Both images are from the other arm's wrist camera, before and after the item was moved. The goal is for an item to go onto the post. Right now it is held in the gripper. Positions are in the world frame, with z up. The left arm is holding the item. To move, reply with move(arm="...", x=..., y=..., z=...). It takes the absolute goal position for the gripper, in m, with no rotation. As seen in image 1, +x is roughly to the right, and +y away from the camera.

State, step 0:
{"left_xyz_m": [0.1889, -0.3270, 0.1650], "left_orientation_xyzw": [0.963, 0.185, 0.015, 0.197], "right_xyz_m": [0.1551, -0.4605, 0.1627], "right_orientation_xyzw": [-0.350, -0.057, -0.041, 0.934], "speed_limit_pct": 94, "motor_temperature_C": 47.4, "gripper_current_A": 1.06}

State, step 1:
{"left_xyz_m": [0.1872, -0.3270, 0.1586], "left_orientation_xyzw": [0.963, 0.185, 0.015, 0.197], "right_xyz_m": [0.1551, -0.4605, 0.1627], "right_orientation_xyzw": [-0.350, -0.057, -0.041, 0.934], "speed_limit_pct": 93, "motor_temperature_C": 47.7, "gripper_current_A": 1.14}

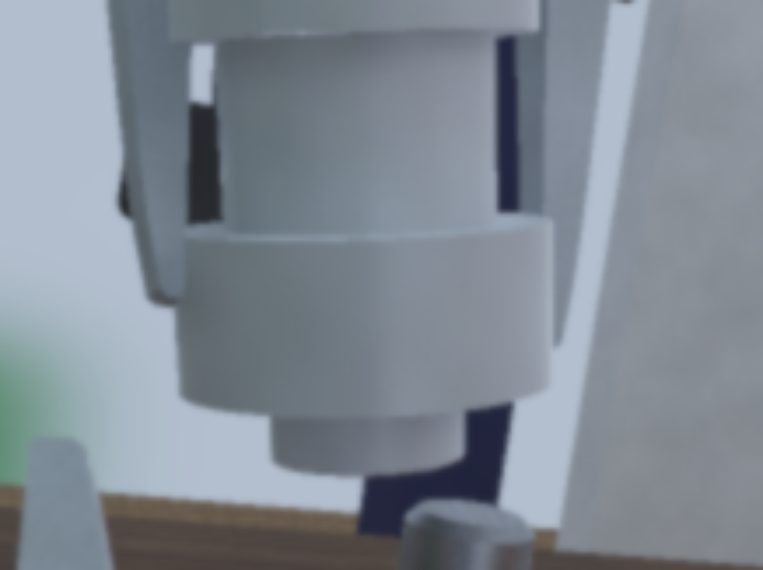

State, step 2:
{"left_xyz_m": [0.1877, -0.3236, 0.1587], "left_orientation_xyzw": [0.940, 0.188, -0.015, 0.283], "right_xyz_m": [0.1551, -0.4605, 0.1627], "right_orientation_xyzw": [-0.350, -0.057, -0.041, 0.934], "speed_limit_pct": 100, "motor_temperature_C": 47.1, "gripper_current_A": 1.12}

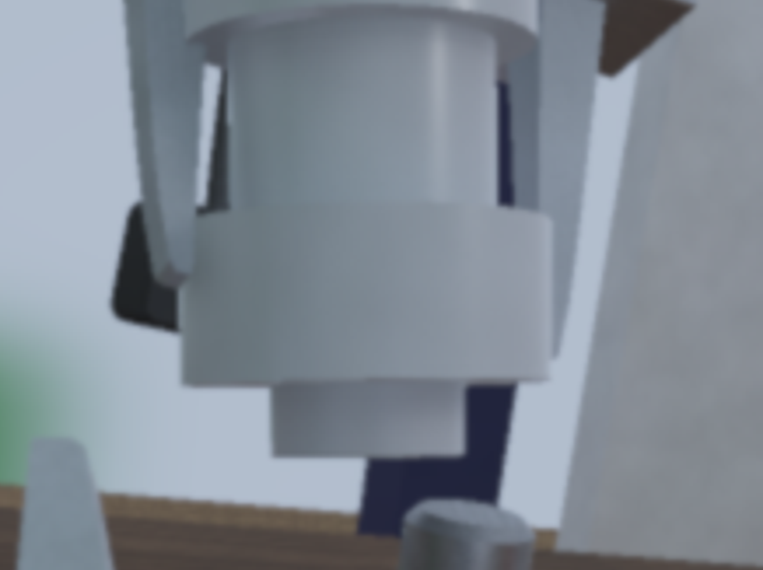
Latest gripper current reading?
1.12 A

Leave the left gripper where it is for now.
move(arm="left", x=0.1877, y=-0.3236, z=0.1587)
